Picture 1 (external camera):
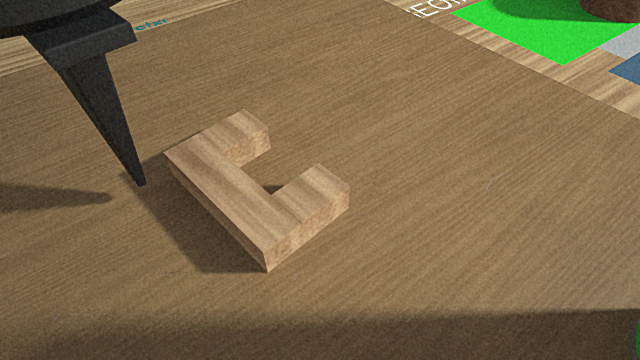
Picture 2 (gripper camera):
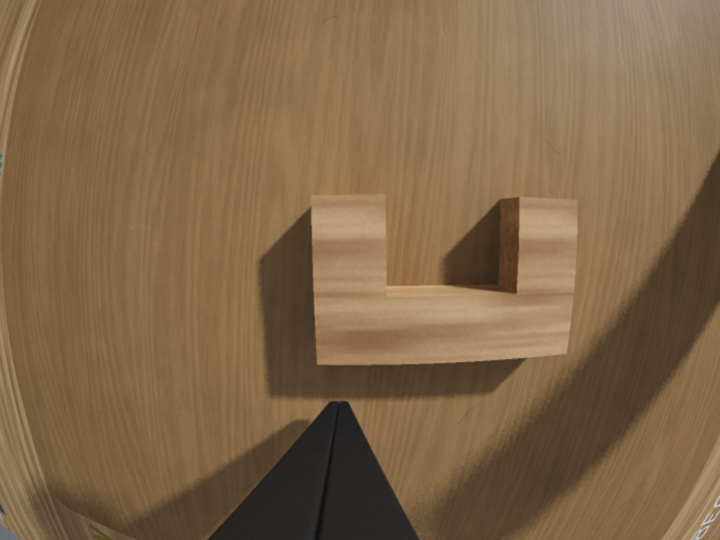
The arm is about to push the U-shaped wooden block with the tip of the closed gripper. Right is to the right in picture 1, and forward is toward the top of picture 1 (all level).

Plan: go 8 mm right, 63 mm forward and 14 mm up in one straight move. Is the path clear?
Yes
